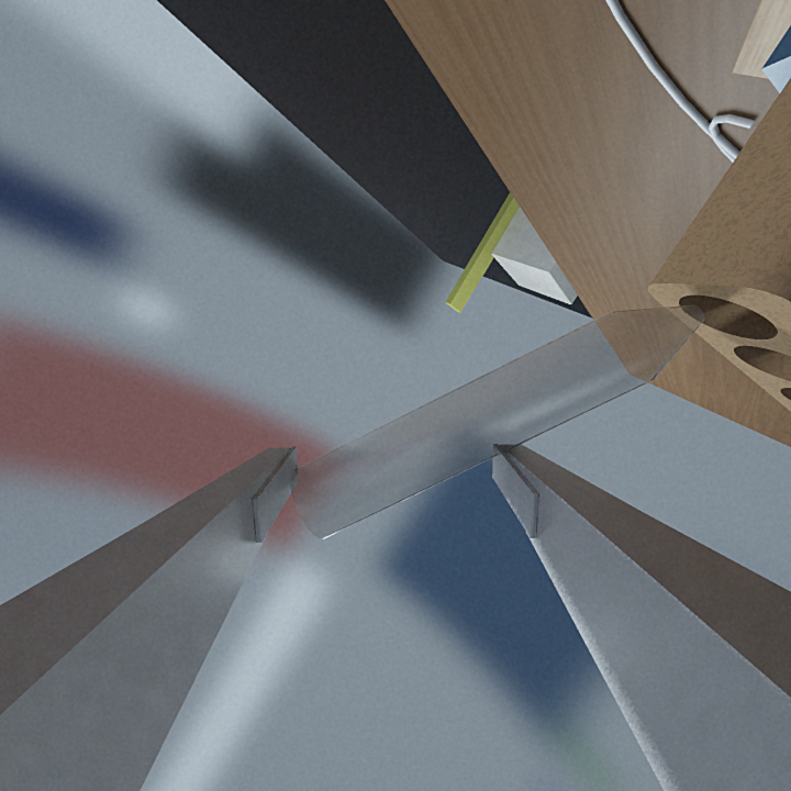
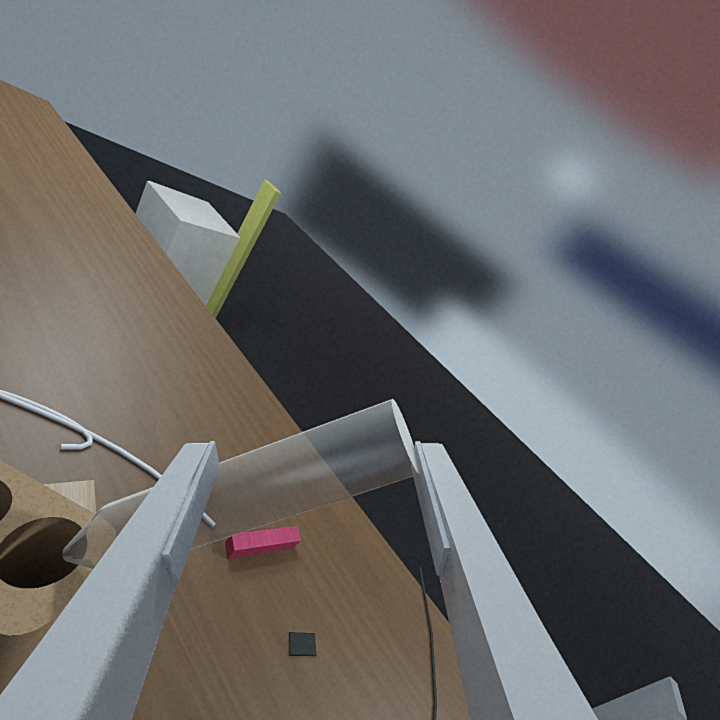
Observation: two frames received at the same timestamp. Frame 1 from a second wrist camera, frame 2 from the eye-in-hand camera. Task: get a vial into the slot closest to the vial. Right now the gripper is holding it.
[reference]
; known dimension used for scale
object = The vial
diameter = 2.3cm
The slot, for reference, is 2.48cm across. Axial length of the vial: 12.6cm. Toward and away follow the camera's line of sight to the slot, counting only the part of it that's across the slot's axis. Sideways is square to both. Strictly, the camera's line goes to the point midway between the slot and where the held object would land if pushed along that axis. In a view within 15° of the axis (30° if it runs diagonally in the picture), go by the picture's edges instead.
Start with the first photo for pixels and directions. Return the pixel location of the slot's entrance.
[724, 317]

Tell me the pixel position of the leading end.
[695, 314]

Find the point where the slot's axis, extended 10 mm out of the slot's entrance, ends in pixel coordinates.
[702, 347]

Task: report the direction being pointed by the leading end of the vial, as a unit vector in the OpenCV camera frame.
[0.89, -0.45, -0.08]

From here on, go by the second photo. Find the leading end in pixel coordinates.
[70, 552]

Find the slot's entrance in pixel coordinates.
[43, 550]

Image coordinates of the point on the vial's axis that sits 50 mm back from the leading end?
[190, 510]

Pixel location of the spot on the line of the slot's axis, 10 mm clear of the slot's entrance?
[50, 535]

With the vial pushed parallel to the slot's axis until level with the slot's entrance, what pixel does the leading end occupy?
[68, 557]

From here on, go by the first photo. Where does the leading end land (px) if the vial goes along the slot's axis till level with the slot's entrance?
[703, 303]

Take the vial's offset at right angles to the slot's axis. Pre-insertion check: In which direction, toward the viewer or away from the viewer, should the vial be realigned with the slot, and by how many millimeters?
Away from the viewer, 4.9 mm

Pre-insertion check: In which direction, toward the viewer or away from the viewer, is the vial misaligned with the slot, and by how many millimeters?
Toward the viewer, 4.9 mm

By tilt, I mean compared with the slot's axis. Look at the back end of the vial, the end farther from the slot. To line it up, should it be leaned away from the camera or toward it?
Away

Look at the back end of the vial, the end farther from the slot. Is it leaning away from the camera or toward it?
Toward it

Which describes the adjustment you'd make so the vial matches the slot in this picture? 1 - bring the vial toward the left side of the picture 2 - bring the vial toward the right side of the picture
2

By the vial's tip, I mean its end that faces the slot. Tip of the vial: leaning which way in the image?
Right

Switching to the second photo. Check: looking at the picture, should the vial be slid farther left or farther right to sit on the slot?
Farther left

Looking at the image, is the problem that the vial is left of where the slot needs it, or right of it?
It's right of it.

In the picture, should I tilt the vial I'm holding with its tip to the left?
No

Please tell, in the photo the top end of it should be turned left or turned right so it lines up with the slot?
left
